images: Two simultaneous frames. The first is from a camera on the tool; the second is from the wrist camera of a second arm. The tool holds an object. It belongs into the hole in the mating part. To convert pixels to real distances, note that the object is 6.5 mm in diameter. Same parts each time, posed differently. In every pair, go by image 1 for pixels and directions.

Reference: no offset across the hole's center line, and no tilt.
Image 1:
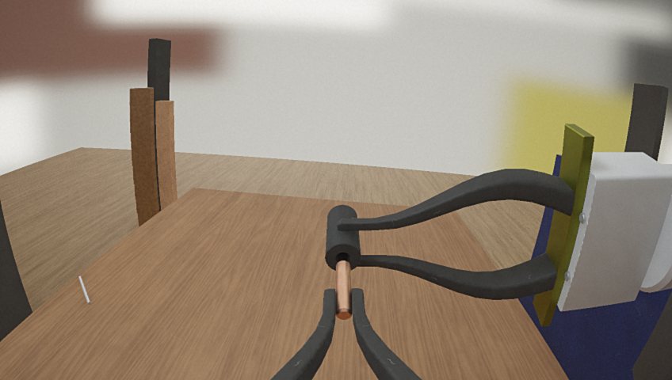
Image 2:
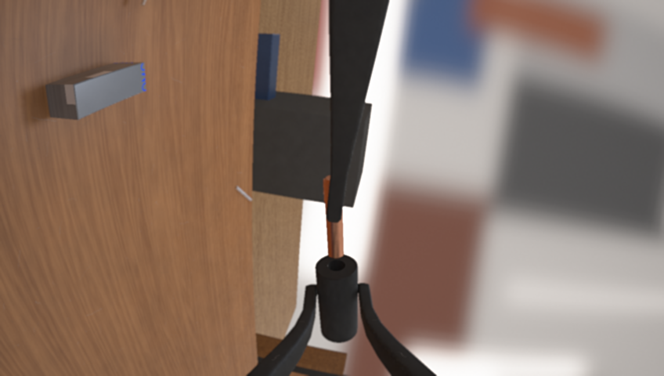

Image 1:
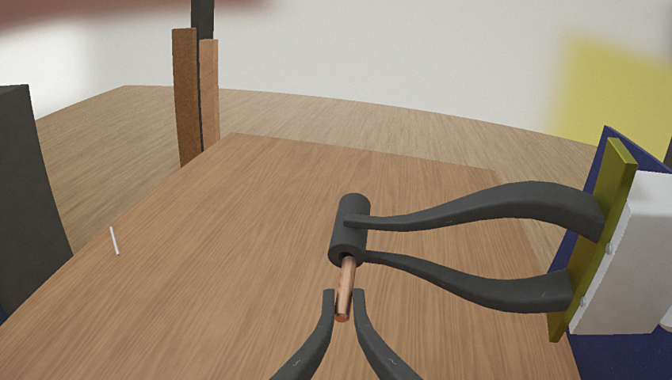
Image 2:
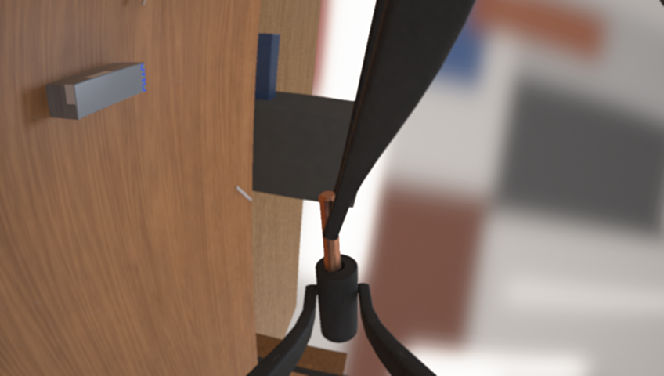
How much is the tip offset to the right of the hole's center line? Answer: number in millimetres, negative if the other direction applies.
2.0
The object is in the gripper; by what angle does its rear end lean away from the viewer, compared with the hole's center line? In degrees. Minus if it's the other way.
1
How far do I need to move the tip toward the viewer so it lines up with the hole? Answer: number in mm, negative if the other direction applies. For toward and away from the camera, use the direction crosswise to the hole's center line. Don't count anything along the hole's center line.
1.0

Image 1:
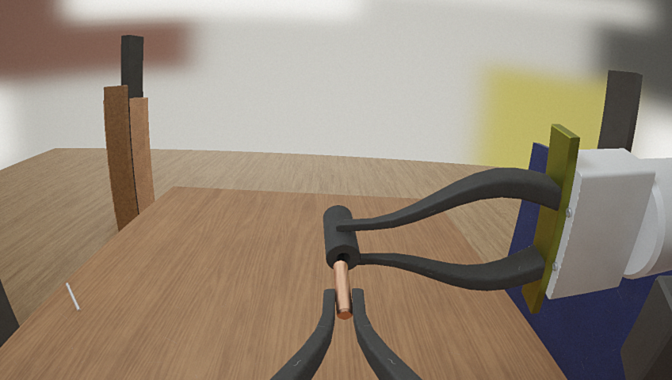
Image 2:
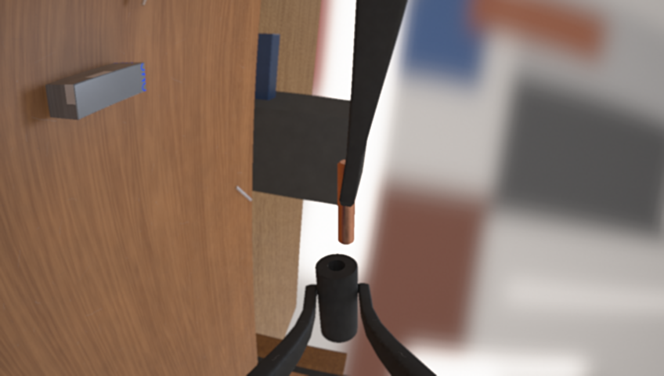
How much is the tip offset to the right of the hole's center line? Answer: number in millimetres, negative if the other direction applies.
-1.8
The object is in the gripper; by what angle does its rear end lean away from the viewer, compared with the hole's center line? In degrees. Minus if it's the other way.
-2
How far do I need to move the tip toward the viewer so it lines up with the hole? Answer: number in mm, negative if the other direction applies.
-4.0
